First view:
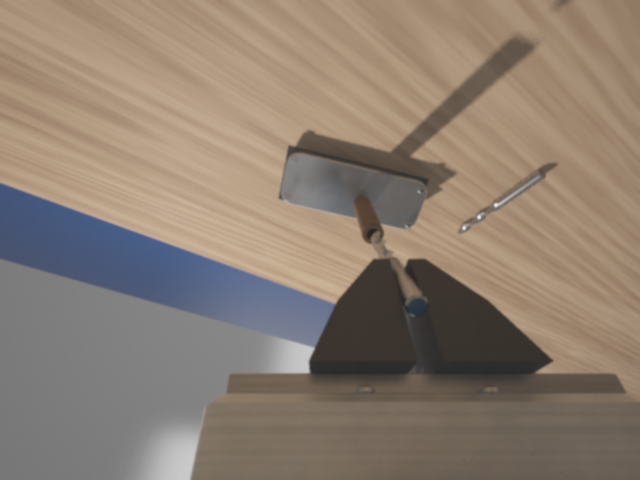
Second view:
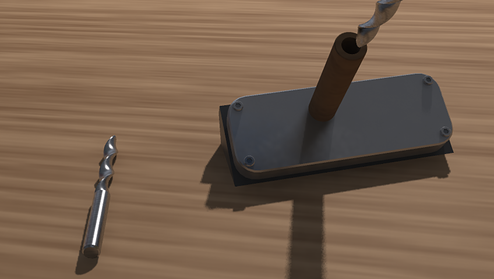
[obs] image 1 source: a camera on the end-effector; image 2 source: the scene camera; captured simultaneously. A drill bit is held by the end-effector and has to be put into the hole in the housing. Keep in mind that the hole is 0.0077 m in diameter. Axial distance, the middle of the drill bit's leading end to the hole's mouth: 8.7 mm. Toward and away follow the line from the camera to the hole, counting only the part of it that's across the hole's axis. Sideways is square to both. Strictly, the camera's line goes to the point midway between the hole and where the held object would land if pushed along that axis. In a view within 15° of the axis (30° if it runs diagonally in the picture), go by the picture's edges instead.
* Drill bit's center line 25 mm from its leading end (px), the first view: (383, 249)
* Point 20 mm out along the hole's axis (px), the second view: (364, 16)
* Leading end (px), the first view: (375, 236)
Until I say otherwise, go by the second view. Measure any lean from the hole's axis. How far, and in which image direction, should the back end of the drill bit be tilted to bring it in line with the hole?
7.3° to the left
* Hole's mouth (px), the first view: (373, 234)
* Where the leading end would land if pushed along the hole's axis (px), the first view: (372, 230)
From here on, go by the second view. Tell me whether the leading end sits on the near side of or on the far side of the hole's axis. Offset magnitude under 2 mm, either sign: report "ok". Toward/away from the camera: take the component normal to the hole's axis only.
ok
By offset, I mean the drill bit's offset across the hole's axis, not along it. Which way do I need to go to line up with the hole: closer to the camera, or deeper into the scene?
Deeper into the scene.
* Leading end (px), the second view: (360, 38)
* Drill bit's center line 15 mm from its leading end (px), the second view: (374, 21)
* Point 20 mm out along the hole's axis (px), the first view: (378, 249)
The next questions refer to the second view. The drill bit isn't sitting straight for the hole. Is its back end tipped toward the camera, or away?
Toward
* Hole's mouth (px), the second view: (351, 45)
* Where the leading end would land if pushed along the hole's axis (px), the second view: (354, 50)
